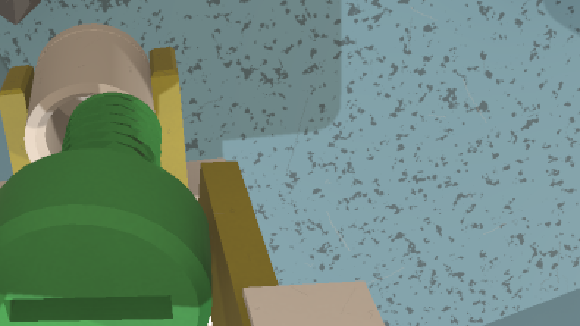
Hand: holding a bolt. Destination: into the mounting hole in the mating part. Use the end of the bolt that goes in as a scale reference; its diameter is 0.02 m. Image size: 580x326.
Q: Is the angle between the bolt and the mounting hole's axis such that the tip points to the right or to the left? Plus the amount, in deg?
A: 5° right
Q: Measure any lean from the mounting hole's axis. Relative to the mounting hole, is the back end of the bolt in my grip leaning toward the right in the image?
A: No
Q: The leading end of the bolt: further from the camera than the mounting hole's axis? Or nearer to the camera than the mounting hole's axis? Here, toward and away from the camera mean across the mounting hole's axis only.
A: nearer
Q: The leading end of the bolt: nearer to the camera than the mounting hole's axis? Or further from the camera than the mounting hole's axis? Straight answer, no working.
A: nearer
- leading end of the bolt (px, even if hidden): (114, 131)
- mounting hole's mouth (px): (90, 141)
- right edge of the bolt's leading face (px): (158, 134)
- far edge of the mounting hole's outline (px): (90, 178)
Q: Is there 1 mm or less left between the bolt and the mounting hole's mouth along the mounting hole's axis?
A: no
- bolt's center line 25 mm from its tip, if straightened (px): (114, 206)
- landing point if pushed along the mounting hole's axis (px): (114, 109)
